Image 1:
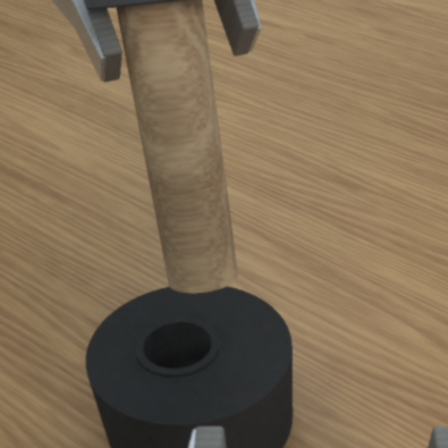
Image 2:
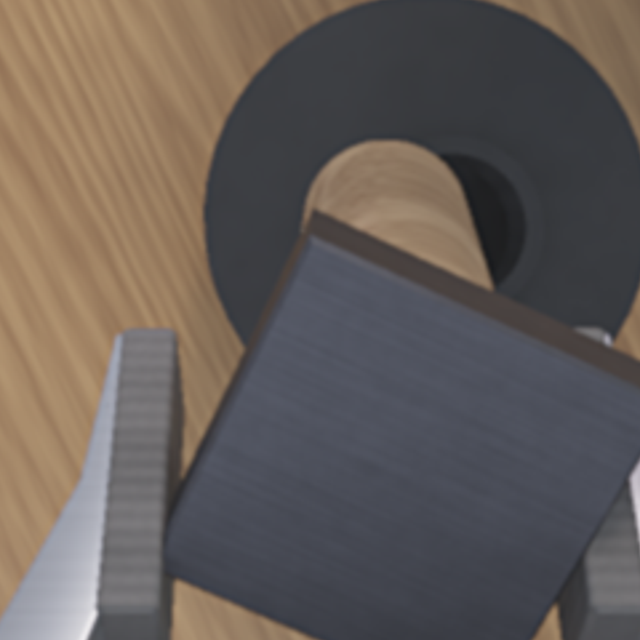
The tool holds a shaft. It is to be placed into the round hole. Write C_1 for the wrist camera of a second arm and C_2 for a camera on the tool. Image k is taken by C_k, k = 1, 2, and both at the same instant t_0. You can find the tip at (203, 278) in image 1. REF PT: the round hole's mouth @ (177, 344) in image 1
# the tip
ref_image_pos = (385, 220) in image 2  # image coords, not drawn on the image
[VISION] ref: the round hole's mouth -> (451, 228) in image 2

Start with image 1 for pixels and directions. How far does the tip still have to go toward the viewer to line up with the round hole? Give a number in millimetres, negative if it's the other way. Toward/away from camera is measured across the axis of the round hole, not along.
3
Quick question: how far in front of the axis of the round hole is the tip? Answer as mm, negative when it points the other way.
-3
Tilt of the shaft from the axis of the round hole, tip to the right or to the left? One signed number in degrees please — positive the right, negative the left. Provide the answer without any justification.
1.4
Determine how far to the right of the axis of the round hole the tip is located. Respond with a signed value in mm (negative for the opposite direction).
13
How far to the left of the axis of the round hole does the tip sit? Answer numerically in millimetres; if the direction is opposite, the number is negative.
-13
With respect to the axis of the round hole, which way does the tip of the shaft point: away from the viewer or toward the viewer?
Toward
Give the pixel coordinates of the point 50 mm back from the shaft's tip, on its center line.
(179, 128)
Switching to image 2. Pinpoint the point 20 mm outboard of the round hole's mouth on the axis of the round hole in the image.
(466, 224)
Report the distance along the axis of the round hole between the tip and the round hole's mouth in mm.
26 mm
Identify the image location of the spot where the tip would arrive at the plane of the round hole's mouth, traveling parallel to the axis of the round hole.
(375, 225)
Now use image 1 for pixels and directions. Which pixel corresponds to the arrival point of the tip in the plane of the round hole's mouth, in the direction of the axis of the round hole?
(210, 334)
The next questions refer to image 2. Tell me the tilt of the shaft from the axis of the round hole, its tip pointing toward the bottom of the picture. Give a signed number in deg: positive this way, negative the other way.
-15.8
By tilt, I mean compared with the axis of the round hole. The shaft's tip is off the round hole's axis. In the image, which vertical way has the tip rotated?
Up
